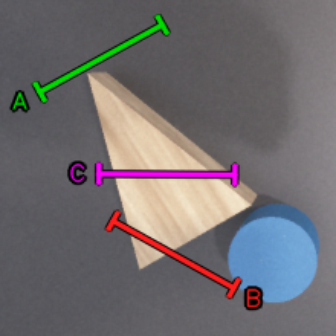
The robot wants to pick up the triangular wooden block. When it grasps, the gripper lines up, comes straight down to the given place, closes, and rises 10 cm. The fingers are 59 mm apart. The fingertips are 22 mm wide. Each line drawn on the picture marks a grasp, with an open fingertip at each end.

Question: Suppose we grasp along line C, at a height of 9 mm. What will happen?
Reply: A finger hits the triangular wooden block on the way in.
